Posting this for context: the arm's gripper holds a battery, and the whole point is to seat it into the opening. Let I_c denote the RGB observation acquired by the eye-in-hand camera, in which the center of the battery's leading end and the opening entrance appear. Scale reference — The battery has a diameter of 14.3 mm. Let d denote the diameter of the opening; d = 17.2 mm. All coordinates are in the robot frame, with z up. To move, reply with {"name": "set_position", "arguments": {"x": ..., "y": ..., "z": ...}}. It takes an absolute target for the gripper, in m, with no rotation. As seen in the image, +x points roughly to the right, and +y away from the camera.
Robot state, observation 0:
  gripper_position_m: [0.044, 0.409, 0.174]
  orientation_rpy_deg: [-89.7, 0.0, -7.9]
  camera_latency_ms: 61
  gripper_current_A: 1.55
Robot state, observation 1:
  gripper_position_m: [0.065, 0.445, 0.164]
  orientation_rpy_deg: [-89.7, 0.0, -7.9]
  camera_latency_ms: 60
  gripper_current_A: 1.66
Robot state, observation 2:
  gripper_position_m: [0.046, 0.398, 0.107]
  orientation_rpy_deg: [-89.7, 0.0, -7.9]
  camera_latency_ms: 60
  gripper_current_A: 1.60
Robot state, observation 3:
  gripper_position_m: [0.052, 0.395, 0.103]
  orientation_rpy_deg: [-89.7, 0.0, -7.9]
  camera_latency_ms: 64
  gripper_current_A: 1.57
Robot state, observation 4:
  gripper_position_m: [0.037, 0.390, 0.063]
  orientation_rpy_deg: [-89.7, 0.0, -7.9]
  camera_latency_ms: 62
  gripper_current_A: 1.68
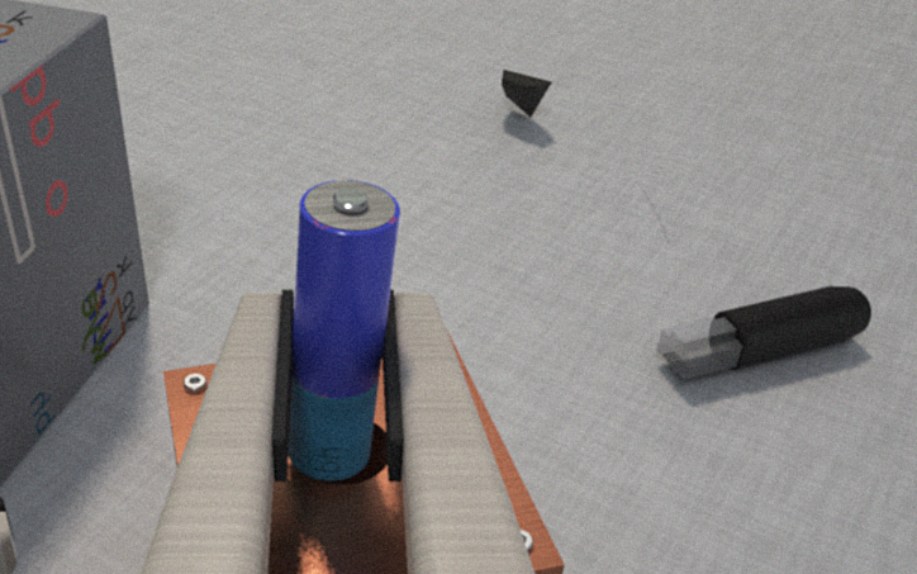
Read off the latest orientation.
[-89.7, 0.0, -7.9]
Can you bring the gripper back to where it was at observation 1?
{"name": "set_position", "arguments": {"x": 0.065, "y": 0.445, "z": 0.164}}
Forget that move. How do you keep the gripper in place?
{"name": "set_position", "arguments": {"x": 0.037, "y": 0.390, "z": 0.063}}
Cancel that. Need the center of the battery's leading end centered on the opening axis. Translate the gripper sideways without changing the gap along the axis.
{"name": "set_position", "arguments": {"x": 0.040, "y": 0.393, "z": 0.063}}
